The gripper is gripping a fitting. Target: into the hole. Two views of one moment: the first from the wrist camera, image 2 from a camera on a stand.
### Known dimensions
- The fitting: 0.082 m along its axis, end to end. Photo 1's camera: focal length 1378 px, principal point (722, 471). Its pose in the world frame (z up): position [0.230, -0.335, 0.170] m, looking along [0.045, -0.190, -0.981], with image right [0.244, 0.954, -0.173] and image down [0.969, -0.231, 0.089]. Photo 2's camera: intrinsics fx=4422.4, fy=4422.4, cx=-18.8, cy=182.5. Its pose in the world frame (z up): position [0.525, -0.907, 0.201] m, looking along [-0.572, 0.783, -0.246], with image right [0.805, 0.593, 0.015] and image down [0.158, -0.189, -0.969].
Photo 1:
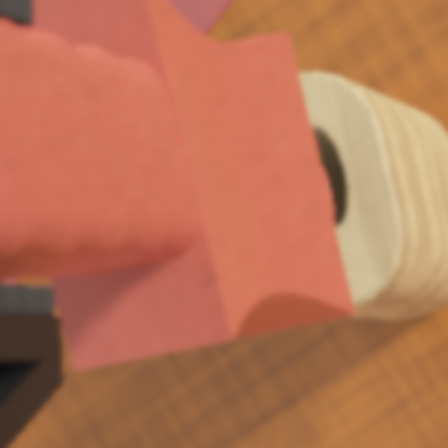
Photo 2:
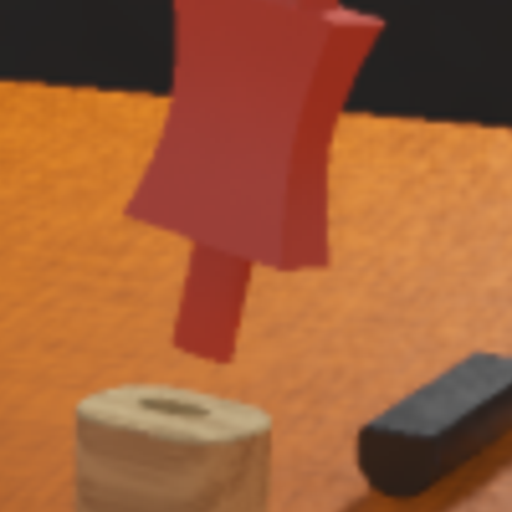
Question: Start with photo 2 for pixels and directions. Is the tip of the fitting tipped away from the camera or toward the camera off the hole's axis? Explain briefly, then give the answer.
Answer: If it were straight, the fitting would be seen about 74° from end-on
It's seen about 77° from end-on
Its back end leans 77 - 74 = 3° away from the camera, so its tip points toward the camera
Final answer: Toward
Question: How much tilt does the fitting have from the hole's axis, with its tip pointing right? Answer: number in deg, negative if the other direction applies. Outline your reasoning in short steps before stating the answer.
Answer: Tip at (201, 354)
50 mm back along its center line: (274, 13)
If it were straight, that would be at (210, 9)
The difference has a component of 63.6 px right
At about 7.18 px/mm, that's 63.6 / 7.18 = 8.9 mm
Its back end leans asin(8.9 / 50) = 10° that way, so its tip points left
Final answer: -10
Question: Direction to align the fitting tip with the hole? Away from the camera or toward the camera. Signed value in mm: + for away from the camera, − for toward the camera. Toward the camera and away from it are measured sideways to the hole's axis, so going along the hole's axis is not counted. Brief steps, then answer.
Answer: Photo 2: tip at (201, 354), hole at (173, 407)
Photo 1: tip at (312, 192), hole at (322, 177)
Let g be the gap along the axis, d the offset away from photo 2's camera, and s the offset to the right in photo 2
s ≈ 3.8 mm
In photo 2 it looks 7.6 mm out along the axis: 0.96 g + 0.29 d = 7.6
In photo 1 it looks 1.9 mm across the axis (down is positive): -0.89 d + 0.46 s = 1.9
Solving: g = 8.0 mm, d = -0.2 mm
Final answer: 0.2
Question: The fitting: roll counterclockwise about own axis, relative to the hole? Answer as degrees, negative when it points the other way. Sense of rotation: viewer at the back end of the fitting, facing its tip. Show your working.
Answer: Across its tip, its midline runs from (174, 344) to (228, 364)
Matched to the hole, that would run from (173, 344) to (228, 364)
So it's rolled about 2° clockwise
Final answer: -2
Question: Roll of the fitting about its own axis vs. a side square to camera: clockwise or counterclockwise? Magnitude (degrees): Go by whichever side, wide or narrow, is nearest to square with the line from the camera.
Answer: Can't tell exactly from this view: somewhere between 59° clockwise and 27° clockwise. A closer look or another angle would help.
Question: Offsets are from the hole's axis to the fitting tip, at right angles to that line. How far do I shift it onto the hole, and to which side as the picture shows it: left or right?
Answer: 3.8 mm to the left
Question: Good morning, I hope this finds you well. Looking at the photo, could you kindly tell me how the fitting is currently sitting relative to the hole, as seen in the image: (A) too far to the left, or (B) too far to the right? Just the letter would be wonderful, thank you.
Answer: B
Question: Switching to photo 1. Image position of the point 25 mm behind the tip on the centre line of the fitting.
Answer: (233, 183)
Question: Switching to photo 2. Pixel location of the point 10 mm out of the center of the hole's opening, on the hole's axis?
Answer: (175, 339)
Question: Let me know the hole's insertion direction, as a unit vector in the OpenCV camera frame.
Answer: [-0.02, 0.97, 0.25]
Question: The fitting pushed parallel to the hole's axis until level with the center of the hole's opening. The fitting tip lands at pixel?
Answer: (199, 408)
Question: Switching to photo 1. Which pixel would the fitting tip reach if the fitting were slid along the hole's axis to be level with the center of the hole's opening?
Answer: (343, 200)
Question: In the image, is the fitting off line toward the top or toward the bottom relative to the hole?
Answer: Toward the bottom
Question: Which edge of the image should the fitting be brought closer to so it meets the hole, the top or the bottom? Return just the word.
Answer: top
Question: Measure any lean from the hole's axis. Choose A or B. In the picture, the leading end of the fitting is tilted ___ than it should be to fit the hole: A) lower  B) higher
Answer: B
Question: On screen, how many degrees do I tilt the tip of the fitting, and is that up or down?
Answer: 2°, down
